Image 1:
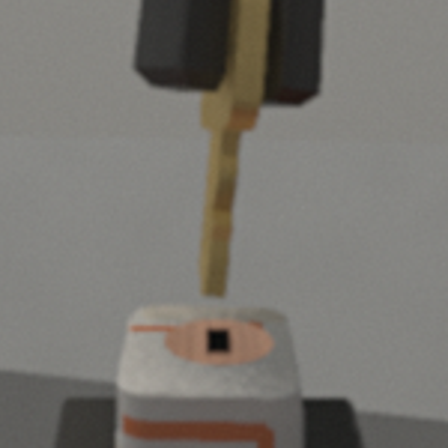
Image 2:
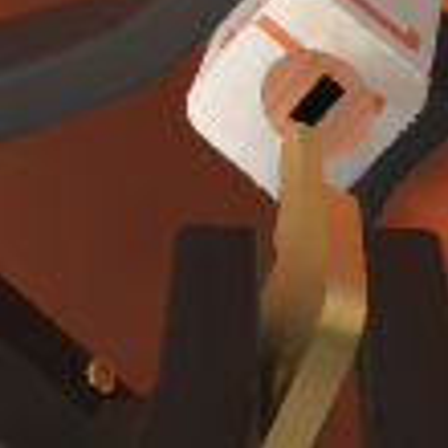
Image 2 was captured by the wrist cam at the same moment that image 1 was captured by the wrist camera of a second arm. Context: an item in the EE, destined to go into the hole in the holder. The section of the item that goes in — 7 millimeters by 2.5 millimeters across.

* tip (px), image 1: [212, 296]
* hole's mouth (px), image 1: [218, 341]
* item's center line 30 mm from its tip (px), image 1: [234, 37]
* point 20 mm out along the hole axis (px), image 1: [217, 163]
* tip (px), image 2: [296, 139]
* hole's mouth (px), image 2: [316, 103]
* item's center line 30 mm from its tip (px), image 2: [301, 350]
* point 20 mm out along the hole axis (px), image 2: [278, 241]
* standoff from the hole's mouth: 5.3 mm
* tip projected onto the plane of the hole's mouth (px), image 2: [305, 106]
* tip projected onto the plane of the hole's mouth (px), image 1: [212, 345]
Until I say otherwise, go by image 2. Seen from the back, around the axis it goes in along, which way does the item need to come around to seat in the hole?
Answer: Clockwise
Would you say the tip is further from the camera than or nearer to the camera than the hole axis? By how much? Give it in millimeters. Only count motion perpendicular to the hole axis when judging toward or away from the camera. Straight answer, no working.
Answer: further, 0.9 mm
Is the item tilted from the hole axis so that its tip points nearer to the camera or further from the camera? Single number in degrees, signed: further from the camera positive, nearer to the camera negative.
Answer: 10
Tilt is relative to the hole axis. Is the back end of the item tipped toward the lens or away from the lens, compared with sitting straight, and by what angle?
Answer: Toward the lens, 10°
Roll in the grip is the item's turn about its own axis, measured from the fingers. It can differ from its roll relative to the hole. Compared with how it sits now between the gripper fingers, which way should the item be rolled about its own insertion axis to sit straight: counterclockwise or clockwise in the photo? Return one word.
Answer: counterclockwise
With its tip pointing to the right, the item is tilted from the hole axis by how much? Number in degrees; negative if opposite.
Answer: -10
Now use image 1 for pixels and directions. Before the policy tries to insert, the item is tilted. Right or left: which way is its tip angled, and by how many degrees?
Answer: Left, 6 degrees
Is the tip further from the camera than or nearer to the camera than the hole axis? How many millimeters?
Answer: nearer, 1.2 mm
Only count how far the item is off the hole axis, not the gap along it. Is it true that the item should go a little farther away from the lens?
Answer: Yes
